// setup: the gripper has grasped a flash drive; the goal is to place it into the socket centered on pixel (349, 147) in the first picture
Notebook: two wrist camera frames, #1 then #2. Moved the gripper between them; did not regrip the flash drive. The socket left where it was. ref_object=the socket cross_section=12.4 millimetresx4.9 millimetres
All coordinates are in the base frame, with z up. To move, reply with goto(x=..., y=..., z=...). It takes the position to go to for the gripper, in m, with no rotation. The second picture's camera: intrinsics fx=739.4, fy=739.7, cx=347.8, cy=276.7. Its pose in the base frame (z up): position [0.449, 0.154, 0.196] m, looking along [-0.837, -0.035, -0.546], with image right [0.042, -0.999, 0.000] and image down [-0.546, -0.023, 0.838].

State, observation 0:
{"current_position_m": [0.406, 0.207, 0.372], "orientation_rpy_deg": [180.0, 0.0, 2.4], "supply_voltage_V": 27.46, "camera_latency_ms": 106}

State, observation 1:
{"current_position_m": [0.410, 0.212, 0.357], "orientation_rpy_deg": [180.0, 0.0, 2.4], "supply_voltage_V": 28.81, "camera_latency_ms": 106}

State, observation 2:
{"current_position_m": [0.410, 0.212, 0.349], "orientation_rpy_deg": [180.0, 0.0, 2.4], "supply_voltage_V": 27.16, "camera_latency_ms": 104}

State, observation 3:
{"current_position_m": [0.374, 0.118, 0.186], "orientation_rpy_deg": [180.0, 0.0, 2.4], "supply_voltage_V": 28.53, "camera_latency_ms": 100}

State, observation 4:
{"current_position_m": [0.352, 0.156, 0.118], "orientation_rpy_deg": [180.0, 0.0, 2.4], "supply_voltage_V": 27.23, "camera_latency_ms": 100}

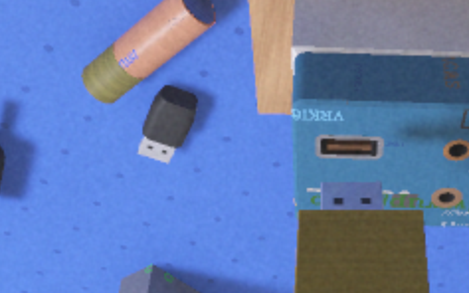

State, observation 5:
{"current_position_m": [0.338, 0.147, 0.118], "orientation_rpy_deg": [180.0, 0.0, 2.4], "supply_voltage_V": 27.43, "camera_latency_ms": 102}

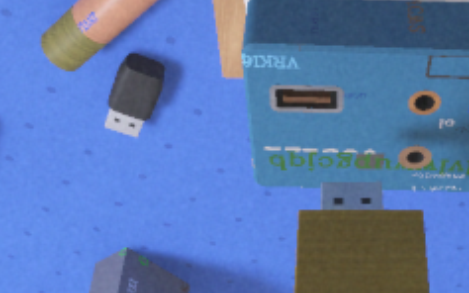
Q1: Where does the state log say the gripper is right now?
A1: [0.338, 0.147, 0.118]
